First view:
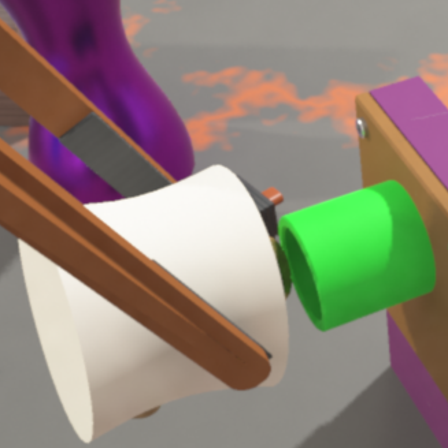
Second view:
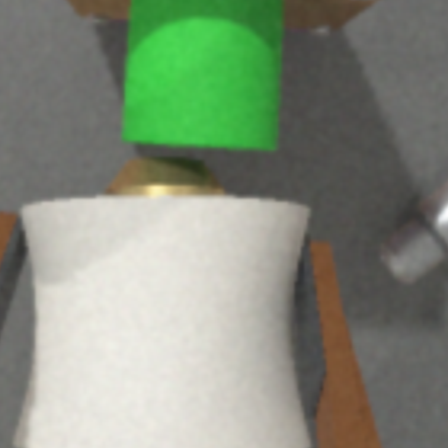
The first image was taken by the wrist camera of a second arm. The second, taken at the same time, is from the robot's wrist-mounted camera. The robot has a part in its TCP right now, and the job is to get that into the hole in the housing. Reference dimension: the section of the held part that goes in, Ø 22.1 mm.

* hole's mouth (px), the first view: (301, 275)
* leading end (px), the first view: (278, 267)
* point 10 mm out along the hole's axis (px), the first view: (259, 289)
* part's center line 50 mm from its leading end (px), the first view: (59, 323)
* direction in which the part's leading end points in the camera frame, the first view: [0.85, -0.24, 0.46]
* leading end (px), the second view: (165, 163)
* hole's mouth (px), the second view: (199, 146)
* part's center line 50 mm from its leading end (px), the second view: (162, 438)
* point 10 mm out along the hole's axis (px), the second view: (195, 201)
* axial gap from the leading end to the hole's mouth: 3.4 mm
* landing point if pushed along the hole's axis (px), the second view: (166, 144)
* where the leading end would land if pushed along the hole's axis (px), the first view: (292, 263)
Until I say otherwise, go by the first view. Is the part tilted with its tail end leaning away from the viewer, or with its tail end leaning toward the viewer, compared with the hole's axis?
toward
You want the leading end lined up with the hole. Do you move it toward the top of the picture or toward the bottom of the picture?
down
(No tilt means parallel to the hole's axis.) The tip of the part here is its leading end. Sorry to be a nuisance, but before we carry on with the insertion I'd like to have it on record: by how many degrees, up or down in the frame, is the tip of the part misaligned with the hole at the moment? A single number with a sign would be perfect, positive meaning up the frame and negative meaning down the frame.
-5°
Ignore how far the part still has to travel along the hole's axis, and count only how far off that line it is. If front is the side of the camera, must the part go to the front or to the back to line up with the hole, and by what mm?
To the front, 5.1 mm.
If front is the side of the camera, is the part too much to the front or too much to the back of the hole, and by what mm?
Too much to the back, 5.1 mm.
